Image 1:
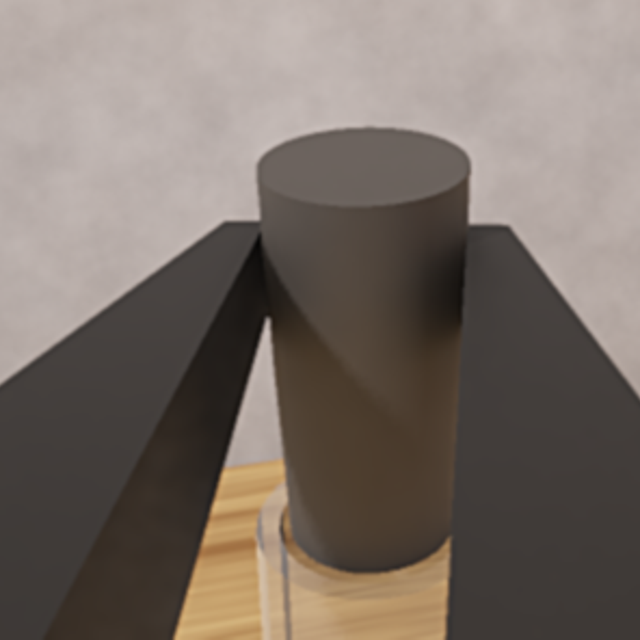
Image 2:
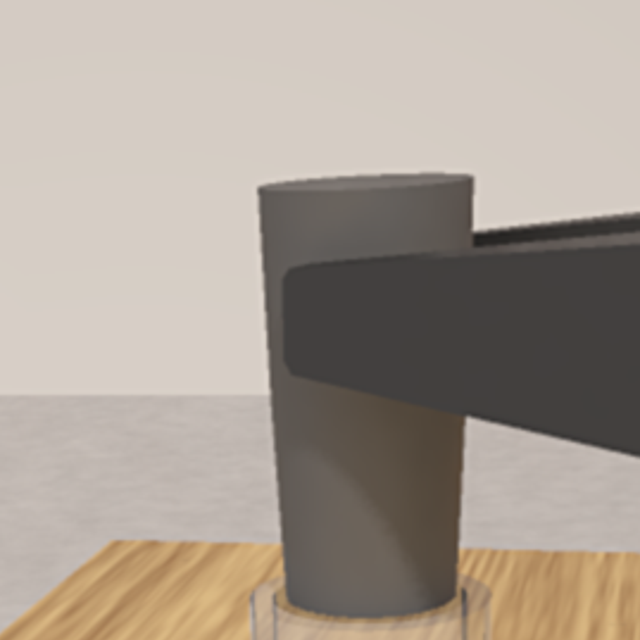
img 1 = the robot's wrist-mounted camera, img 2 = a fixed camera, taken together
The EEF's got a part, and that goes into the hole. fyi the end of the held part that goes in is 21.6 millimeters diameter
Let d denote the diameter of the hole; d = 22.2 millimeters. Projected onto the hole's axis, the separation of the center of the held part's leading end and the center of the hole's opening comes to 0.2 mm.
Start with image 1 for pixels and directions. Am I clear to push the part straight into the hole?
Yes. It's lined up and straight, so guide it straight in.
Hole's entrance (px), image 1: [373, 519]
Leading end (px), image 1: [372, 518]
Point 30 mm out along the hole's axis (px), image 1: [367, 294]
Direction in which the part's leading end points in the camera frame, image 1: [0.00, 0.94, 0.34]
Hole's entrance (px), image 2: [369, 595]
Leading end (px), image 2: [370, 593]
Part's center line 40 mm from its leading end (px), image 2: [365, 233]
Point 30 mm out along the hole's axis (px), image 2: [367, 330]
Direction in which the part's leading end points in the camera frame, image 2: [0.06, 0.94, 0.34]
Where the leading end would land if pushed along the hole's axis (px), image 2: [370, 595]
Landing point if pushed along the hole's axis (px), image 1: [372, 520]
